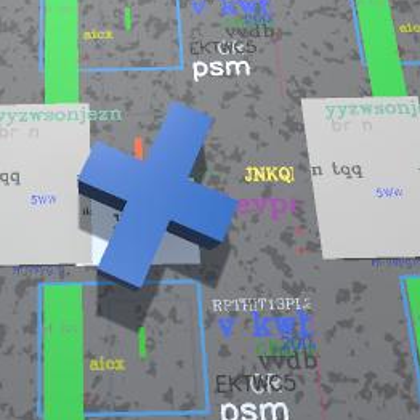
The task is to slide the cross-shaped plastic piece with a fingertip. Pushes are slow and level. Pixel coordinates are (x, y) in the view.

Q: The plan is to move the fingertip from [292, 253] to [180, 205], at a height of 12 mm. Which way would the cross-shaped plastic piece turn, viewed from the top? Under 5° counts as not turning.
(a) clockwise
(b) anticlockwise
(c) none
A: c
